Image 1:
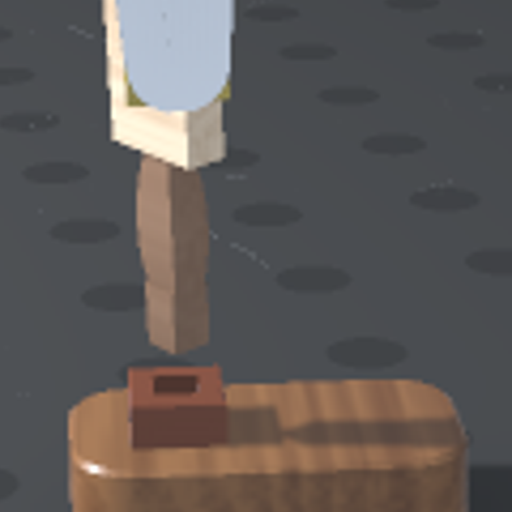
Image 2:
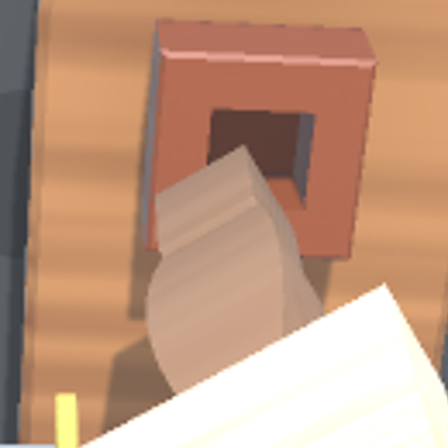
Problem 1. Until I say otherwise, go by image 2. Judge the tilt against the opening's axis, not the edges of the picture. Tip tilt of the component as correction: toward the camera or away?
As correction, the tip should be tilted 2° toward the camera.

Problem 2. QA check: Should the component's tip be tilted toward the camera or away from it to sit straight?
The tip should be tilted 2° toward the camera.

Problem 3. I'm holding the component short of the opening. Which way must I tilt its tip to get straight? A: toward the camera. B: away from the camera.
A

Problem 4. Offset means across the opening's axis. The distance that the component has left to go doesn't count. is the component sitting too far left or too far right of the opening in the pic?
too far left

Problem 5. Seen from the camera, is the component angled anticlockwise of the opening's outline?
Yes

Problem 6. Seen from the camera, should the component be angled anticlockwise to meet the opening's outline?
No

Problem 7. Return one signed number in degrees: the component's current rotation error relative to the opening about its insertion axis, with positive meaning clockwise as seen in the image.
-34

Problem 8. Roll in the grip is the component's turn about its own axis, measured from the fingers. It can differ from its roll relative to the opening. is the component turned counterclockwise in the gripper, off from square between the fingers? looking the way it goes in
yes

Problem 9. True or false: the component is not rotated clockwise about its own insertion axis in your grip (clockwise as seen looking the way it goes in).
True

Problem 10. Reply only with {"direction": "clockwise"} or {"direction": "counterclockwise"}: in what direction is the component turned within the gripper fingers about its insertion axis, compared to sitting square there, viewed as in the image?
{"direction": "counterclockwise"}
